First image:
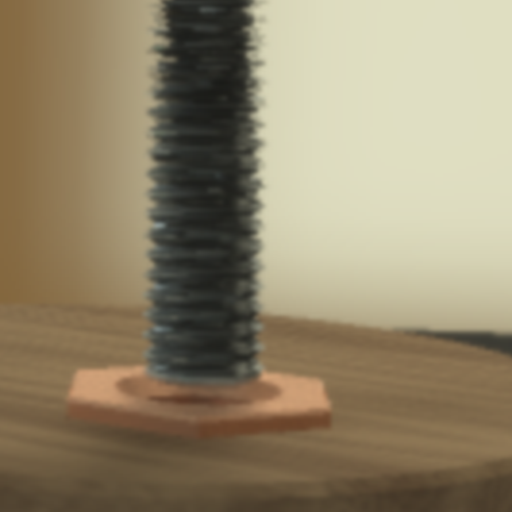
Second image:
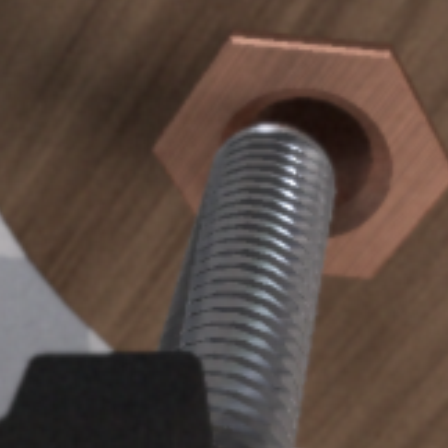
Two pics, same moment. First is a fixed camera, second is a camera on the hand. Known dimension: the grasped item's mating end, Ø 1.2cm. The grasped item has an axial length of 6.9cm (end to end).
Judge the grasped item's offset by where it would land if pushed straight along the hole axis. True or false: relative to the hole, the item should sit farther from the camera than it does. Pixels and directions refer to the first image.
True
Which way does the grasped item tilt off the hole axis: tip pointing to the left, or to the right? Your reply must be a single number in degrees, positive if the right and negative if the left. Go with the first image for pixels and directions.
1
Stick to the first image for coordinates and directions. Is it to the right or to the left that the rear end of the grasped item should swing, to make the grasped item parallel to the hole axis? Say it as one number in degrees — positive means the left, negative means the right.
-1
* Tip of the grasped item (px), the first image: (202, 377)
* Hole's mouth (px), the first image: (198, 388)
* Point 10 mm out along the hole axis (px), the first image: (200, 289)
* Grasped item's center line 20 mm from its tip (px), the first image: (204, 176)
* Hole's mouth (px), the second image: (304, 166)
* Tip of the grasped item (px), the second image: (274, 176)
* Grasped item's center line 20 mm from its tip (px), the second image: (247, 294)
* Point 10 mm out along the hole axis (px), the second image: (294, 222)
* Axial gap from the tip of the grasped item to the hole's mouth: 2 mm
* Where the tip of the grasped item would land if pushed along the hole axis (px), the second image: (276, 167)
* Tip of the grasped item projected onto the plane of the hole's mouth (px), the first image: (202, 393)
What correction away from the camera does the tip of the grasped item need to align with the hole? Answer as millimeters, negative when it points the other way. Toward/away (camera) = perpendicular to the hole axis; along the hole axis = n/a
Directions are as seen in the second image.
-1
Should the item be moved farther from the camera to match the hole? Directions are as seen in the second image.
No
